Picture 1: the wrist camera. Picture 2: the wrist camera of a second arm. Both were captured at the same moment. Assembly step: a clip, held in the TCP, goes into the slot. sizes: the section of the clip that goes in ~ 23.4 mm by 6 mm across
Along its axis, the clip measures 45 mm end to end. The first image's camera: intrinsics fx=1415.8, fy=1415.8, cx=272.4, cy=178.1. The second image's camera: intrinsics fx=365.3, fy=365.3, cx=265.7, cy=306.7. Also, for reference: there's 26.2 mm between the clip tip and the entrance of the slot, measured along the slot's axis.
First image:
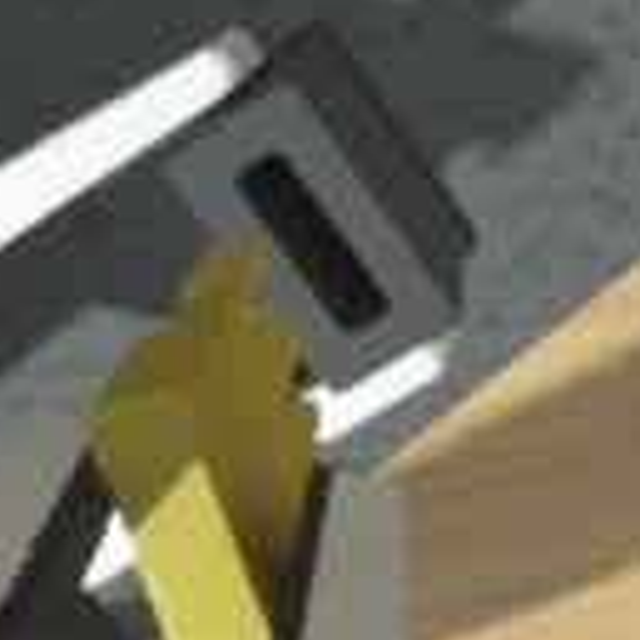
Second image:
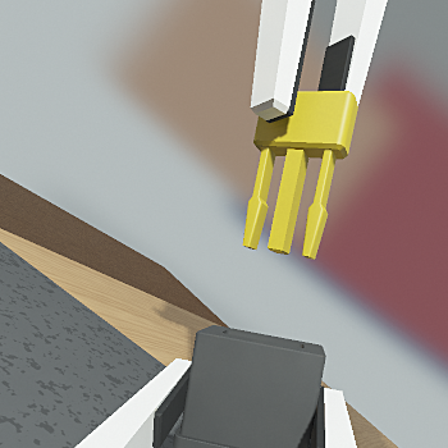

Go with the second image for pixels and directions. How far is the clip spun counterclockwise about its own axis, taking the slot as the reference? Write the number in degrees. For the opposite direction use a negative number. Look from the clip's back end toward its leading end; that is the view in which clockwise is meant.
-17
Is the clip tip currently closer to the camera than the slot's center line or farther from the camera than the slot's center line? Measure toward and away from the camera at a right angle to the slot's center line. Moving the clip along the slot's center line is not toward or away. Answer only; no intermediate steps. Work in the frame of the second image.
Closer
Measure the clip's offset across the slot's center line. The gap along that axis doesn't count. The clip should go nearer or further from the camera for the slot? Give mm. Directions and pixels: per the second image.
Further, 2 mm.
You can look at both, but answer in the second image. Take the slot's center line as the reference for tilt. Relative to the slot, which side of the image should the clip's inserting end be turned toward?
Right
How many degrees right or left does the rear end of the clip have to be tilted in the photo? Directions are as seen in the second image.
2° left.
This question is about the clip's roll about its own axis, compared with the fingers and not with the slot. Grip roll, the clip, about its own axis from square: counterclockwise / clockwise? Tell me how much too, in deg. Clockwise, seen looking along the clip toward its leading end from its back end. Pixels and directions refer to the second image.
29° counterclockwise
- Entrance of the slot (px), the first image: [312, 243]
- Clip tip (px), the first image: [264, 334]
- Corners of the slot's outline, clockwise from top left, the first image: [228, 178], [278, 144], [396, 308], [346, 339]
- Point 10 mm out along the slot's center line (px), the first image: [302, 270]
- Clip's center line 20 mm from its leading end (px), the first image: [238, 418]
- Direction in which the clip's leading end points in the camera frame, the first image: [0.11, -0.28, 0.95]
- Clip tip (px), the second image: [278, 252]
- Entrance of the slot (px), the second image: [263, 338]
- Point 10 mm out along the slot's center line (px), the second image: [269, 306]
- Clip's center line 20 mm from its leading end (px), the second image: [292, 184]
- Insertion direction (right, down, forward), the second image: [-0.17, 0.98, 0.07]
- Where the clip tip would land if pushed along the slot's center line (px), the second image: [262, 339]
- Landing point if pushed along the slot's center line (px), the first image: [297, 254]
